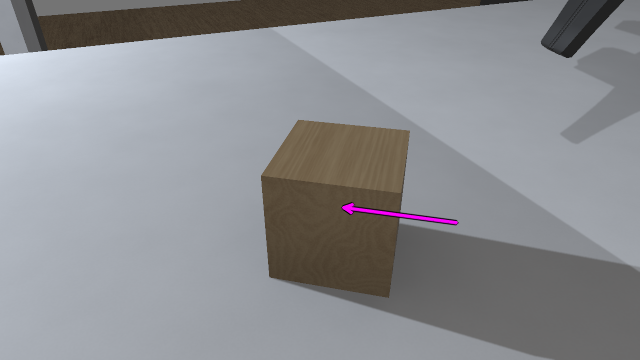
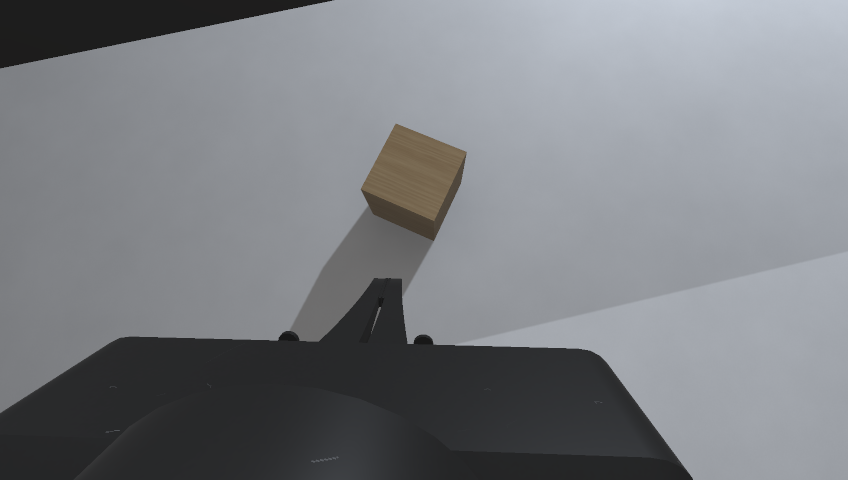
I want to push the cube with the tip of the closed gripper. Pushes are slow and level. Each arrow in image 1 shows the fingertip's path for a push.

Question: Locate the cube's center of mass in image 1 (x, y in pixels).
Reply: (340, 203)
